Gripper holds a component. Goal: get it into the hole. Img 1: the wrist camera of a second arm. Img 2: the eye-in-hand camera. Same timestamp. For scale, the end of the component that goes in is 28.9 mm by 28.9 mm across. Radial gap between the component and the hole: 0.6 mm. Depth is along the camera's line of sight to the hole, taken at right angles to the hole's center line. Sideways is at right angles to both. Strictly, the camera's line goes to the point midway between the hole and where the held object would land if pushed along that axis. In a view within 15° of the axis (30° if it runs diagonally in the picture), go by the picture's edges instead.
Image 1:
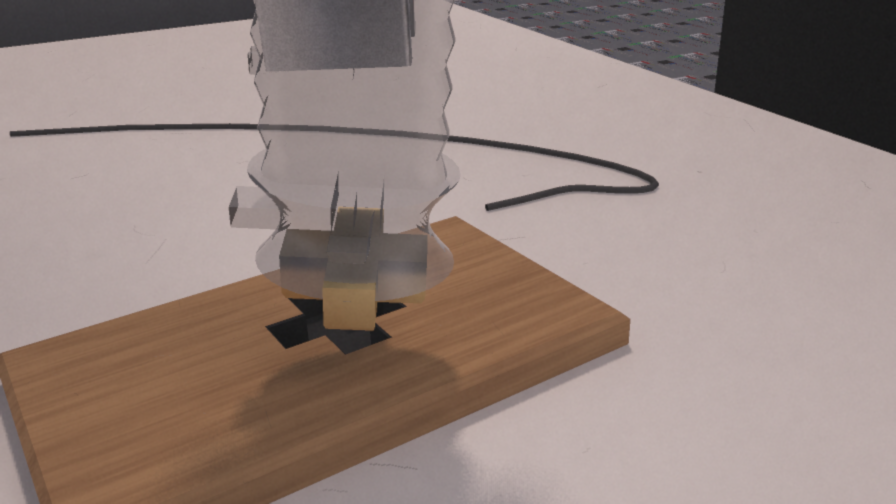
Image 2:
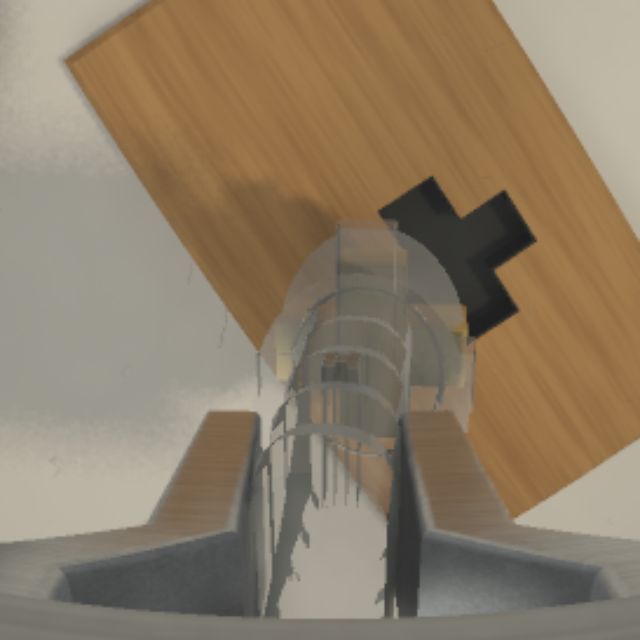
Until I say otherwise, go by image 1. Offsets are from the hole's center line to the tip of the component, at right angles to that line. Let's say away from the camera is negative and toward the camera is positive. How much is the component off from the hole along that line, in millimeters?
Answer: +15.3 mm
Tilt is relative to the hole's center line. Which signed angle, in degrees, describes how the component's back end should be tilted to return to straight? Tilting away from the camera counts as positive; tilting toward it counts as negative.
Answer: +9°
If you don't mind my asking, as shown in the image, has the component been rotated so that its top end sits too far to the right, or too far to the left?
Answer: Its top end sits 4° too far to the right.
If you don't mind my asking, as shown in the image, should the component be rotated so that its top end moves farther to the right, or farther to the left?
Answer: Its top end should move 4° farther to the left.
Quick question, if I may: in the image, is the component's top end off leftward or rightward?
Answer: It is off 4° rightward.
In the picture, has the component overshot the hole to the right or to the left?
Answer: It has overshot to the right.
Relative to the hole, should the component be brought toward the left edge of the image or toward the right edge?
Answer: It should be brought toward the left edge.
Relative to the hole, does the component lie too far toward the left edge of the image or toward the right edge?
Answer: It lies too far toward the right edge.
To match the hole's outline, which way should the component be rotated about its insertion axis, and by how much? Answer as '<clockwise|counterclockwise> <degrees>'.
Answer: counterclockwise 33
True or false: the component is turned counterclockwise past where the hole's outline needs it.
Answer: False
